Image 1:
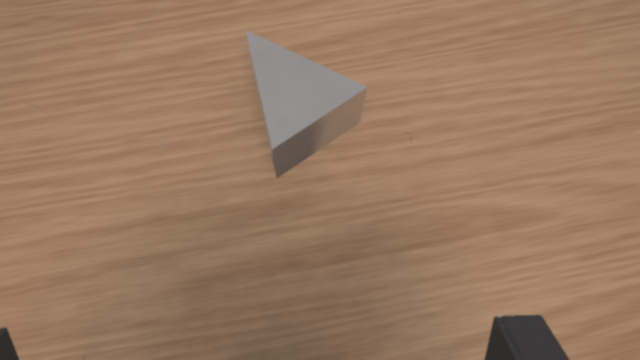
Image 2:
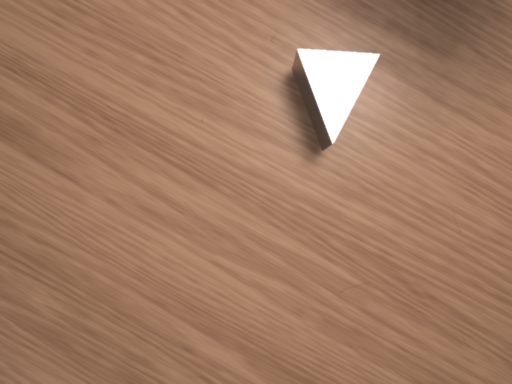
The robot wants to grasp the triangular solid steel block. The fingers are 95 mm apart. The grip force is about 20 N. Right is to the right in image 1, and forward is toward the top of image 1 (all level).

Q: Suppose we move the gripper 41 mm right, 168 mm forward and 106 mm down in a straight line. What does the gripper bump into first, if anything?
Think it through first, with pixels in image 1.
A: Path of the gripper's tip: (256, 346) to (367, 33)
Height above the table: 126 mm to 19 mm
After 166 mm, a finger hits the triangular solid steel block at (255, 72).
Answer: The triangular solid steel block
